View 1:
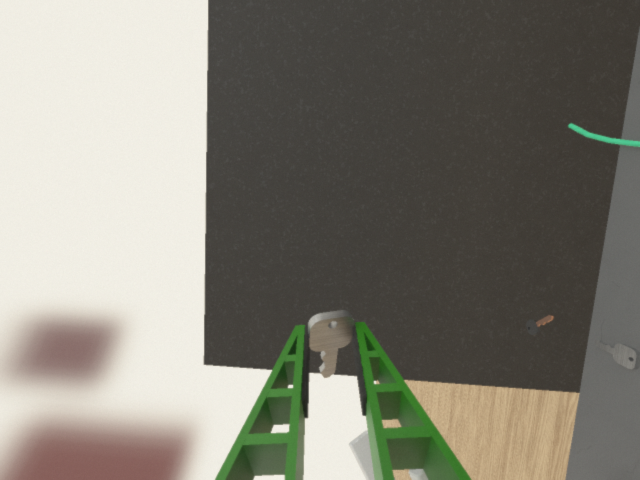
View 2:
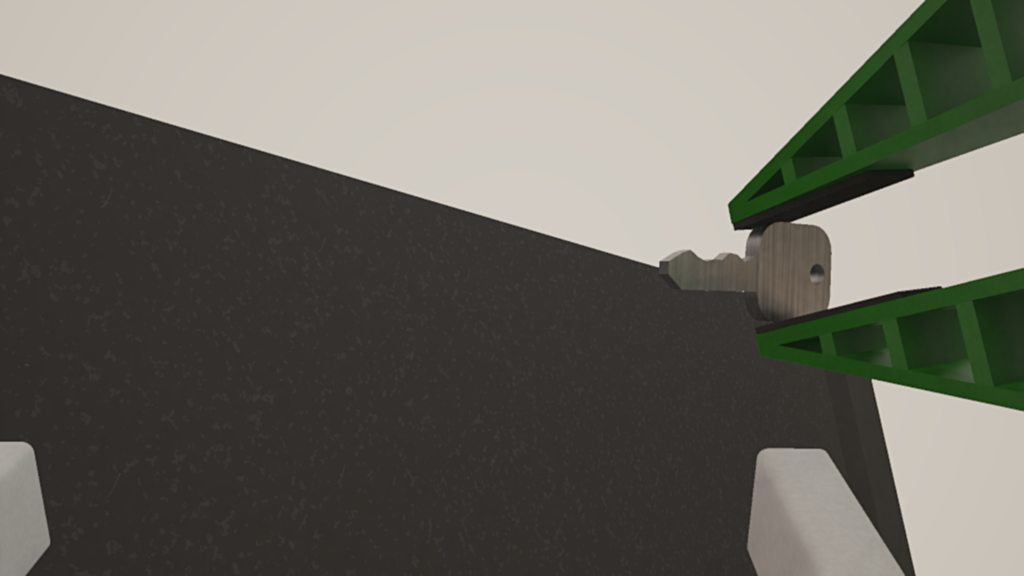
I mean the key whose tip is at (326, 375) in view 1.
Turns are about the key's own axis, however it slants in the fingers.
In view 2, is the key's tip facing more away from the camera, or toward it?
toward
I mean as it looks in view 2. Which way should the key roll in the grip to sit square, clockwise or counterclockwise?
counterclockwise
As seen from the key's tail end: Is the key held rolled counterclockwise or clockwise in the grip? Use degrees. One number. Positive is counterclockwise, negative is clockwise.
13
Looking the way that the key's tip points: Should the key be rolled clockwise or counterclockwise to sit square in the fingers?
clockwise
